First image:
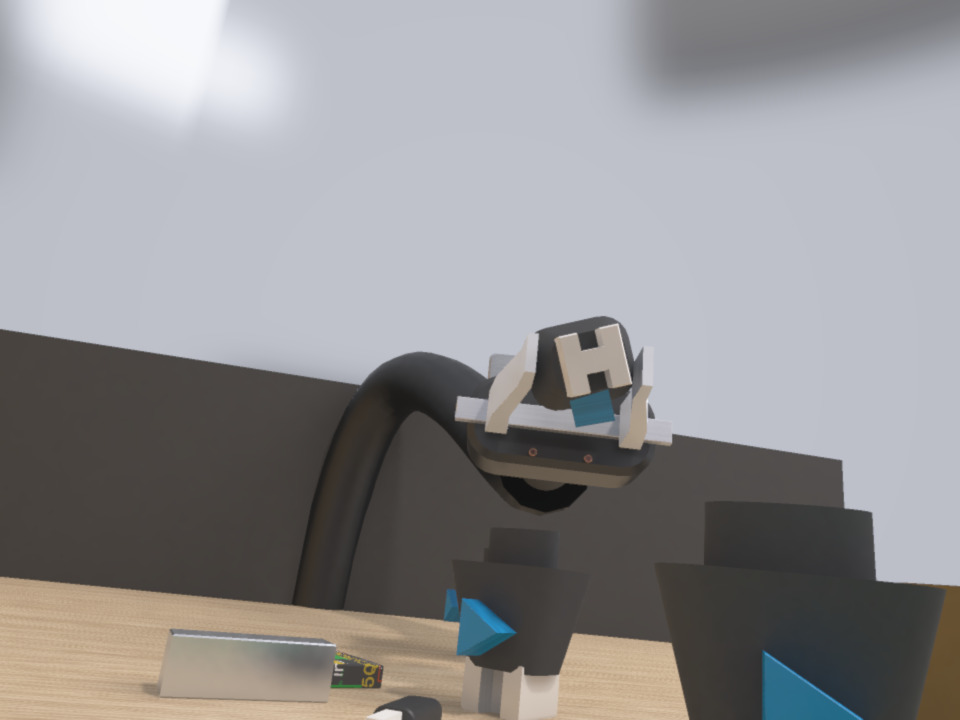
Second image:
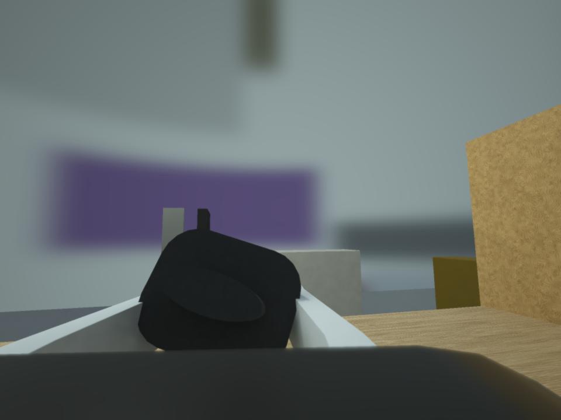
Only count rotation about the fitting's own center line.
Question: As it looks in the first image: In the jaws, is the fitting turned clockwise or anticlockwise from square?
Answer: Anticlockwise

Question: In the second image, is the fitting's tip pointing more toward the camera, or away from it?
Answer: Away

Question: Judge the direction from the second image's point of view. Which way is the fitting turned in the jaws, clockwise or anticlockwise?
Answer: Clockwise
